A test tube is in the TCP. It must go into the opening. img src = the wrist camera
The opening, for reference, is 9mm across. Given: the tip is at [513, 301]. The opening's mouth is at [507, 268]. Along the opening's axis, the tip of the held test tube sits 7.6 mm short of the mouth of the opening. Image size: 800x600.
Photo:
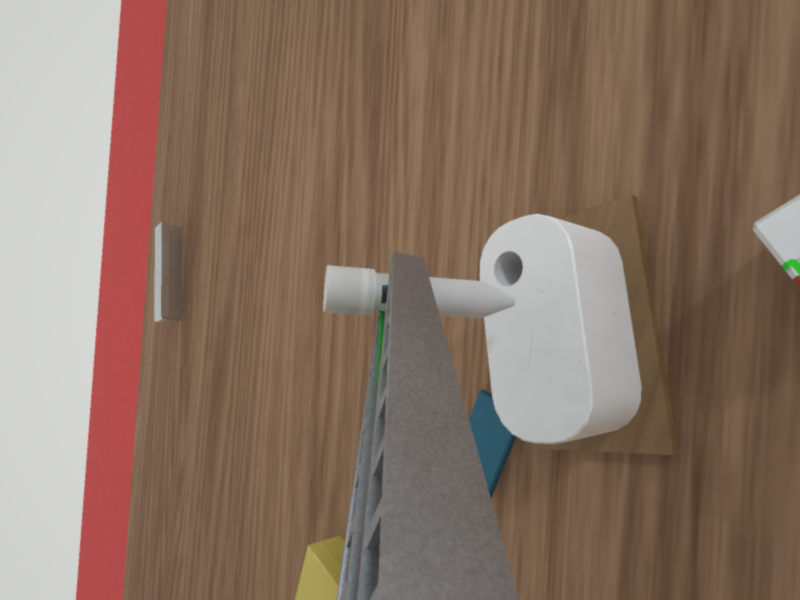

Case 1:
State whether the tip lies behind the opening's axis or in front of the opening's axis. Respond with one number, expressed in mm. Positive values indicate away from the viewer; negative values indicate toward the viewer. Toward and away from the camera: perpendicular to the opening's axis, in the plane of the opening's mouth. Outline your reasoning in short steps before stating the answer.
Tip at [513, 301], opening at [507, 268]
Gap along the axis ≈ 7.6 mm
Pushed straight in, it lands at [532, 303]
Its miss has a component of 28.9 px toward the viewer
Scale that way ≈ 3.34 px/mm
Offset = 28.9 / 3.34 = 8.7 mm
Final answer: -8.7
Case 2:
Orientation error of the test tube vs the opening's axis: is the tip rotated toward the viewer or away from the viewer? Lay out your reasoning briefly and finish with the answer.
If it were straight, the test tube would be seen about 36° from end-on
It's seen about 66° from end-on
Its tail end leans 66 - 36 = 30° away from the viewer, so its tip points toward the viewer
Final answer: toward
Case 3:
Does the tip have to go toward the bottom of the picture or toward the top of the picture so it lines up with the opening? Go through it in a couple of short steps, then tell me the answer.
Tip at [513, 301], opening at [507, 268]
Gap along the axis ≈ 7.6 mm
Pushed straight in, it lands at [532, 303]
Its miss has a component of 31.5 px toward the bottom of the picture
Scale that way ≈ 4.01 px/mm
Offset = 31.5 / 4.01 = 7.9 mm
Final answer: up
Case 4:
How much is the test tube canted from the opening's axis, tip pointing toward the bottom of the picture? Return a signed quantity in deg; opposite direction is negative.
-3
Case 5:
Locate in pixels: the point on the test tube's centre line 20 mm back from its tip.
[430, 296]
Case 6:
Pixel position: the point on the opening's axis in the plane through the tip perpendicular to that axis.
[489, 265]
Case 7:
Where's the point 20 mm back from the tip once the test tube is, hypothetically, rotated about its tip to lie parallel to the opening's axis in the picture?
[455, 296]
